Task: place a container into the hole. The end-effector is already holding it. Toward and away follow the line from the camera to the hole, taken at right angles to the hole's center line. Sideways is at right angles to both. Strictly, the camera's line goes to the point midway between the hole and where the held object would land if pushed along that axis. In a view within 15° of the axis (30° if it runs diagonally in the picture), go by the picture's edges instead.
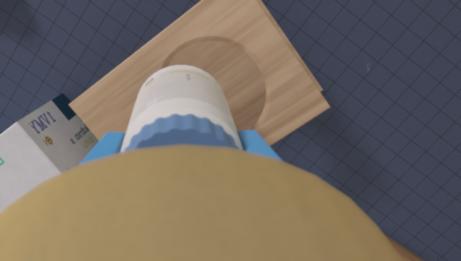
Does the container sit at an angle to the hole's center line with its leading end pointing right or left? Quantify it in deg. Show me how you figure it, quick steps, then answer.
Leading end at [181, 108]
30 mm back along its center line: [182, 133]
If it were straight, that would be at [166, 133]
The difference has a component of 13.9 px right
At about 2.91 px/mm, that's 13.9 / 2.91 = 4.8 mm
Its tail end leans asin(4.8 / 30) = 9° that way, so its leading end points left
So: Left, 9 degrees

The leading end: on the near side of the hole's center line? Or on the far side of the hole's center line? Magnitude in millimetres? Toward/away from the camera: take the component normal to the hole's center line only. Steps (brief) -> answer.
Leading end at [181, 108], hole at [212, 94]
Gap along the axis ≈ 11.1 mm
Pushed straight in, it lands at [186, 100]
Its miss has a component of 18.0 px to the far side
Scale that way ≈ 2.25 px/mm
Offset = 18.0 / 2.25 = 8.0 mm
So: Far side, 8.0 mm

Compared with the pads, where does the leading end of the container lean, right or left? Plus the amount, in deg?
0 degrees
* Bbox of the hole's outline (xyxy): [160, 41, 265, 144]
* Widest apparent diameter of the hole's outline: 106 px
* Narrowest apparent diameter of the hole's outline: 102 px
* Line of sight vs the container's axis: 17 degrees
